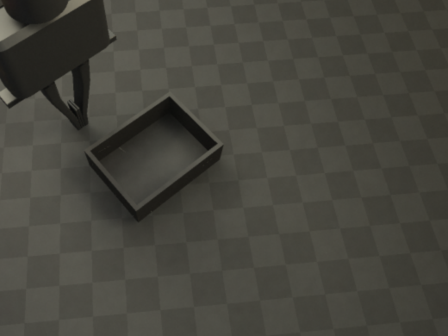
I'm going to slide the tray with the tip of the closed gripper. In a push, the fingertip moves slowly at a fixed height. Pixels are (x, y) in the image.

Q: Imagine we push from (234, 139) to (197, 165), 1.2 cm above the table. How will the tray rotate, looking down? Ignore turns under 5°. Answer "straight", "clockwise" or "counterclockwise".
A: clockwise
